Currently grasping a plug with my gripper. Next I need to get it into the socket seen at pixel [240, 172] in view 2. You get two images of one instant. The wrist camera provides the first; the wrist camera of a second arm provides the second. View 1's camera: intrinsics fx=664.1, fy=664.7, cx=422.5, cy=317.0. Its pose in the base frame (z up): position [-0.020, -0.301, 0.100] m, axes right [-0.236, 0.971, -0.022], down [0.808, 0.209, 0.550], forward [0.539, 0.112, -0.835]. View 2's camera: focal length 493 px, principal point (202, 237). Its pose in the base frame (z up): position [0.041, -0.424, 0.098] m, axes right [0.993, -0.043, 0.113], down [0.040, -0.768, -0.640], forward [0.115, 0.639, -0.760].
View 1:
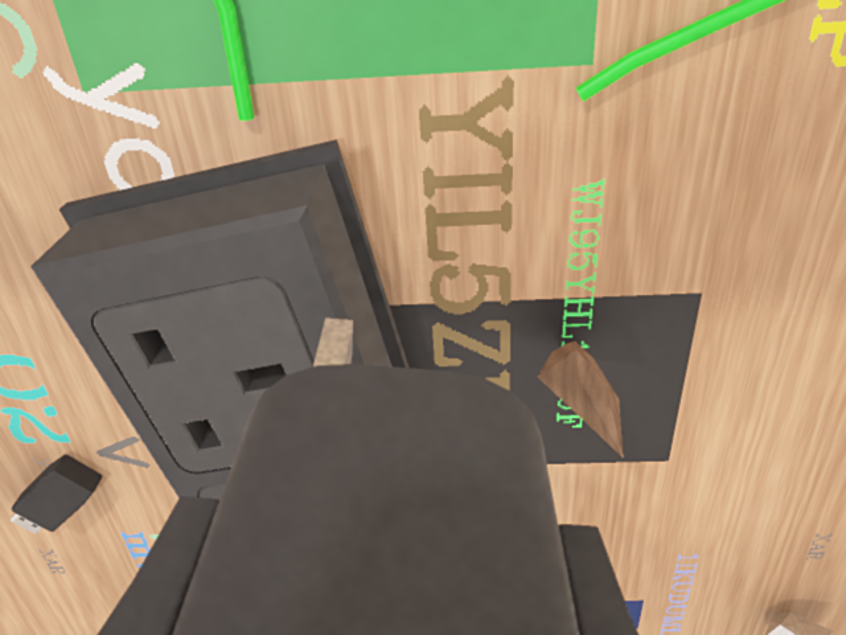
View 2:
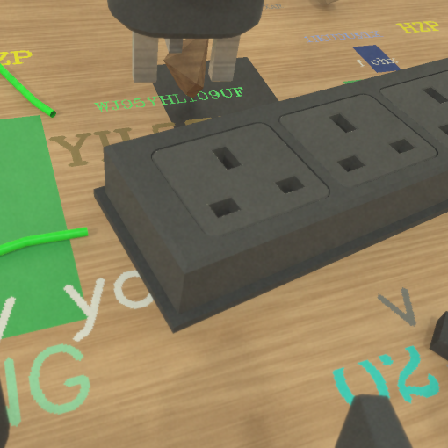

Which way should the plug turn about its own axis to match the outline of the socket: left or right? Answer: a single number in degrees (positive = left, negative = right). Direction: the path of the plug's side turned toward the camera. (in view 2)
-18
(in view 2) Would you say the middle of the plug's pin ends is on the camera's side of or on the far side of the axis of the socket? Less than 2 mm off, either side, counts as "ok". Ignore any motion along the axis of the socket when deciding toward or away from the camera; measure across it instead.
far side
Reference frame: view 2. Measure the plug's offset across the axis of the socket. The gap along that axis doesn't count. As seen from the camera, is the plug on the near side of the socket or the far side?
far
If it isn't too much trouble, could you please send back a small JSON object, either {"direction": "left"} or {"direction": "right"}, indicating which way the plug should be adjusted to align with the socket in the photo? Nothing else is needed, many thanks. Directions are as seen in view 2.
{"direction": "right"}
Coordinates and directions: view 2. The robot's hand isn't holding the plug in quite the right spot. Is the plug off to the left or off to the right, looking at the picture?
It's off to the left.
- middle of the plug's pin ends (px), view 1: (398, 396)
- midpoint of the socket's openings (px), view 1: (225, 385)
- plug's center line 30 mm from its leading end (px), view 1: (386, 556)
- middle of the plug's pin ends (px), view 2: (177, 61)
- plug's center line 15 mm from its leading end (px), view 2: (181, 10)
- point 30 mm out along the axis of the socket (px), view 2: (262, 80)
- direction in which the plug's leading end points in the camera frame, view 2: [-0.11, 0.64, 0.76]
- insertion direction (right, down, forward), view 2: [-0.11, 0.64, 0.76]
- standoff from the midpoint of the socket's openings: 15.6 mm
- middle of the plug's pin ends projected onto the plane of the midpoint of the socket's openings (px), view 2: (173, 105)
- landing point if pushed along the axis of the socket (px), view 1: (403, 339)
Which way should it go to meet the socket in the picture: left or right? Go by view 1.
Left
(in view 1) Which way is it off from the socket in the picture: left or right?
Right
